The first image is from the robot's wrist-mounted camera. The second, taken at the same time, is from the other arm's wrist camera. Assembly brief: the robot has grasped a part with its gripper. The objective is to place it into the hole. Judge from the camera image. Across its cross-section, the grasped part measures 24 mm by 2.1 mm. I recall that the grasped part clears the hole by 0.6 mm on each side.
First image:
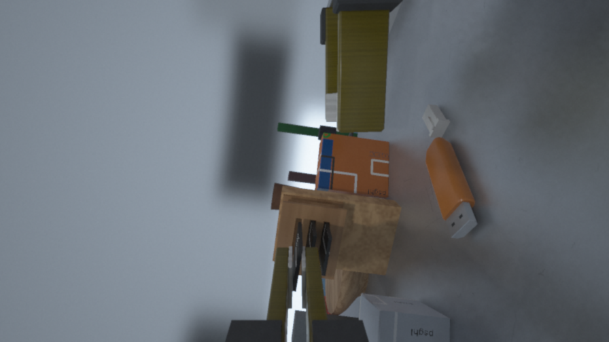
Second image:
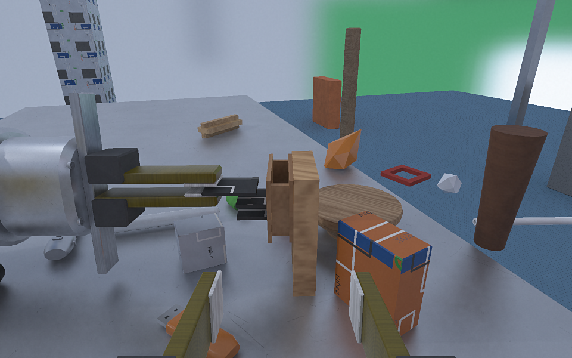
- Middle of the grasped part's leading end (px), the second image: [257, 186]
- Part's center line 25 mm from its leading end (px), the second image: [217, 186]
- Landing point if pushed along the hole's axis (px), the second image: [268, 186]
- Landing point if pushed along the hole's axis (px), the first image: [297, 235]

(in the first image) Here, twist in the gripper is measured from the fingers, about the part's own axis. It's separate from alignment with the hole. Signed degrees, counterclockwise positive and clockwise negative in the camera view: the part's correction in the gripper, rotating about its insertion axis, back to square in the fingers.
8°
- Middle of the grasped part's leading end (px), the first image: [297, 240]

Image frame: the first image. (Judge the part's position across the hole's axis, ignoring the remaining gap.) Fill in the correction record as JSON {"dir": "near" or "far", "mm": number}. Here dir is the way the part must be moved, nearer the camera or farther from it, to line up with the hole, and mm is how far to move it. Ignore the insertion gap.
{"dir": "far", "mm": 1.5}

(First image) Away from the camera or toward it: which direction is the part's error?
Toward the camera.

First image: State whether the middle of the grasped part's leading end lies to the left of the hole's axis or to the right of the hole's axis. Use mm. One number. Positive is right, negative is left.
+0.4
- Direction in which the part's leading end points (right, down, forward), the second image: [1.00, -0.01, 0.00]
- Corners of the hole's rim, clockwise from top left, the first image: [296, 218], [302, 219], [296, 256], [291, 255]
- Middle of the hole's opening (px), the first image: [296, 237]
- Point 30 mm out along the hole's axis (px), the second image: [219, 185]
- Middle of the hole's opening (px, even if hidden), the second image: [268, 184]
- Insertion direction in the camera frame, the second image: [1.00, -0.01, 0.00]
